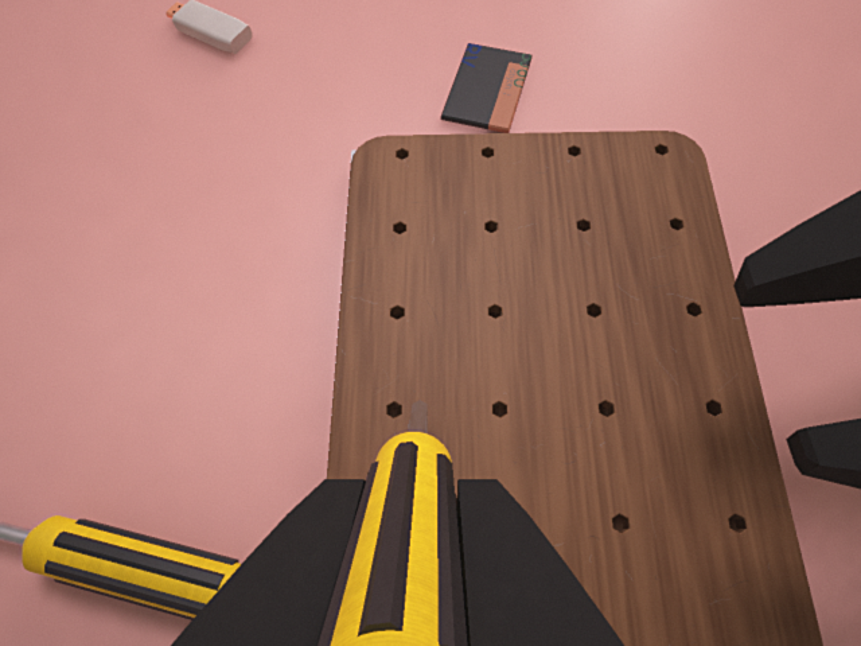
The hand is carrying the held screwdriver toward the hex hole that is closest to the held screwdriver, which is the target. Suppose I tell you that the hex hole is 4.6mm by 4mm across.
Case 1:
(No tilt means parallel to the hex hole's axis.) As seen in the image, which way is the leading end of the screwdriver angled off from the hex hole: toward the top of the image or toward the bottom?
top

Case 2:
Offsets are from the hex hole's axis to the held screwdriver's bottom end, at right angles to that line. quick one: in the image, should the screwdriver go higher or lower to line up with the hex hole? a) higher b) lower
a

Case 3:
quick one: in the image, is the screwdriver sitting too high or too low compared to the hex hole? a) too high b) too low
b

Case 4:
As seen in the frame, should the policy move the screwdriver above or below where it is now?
Above

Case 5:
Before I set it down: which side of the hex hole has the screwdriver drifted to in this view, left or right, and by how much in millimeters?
Right, 7.5 millimeters

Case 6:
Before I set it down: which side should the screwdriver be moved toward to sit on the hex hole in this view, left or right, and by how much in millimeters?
Left, 7.5 millimeters

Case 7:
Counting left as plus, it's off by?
-7.5 mm
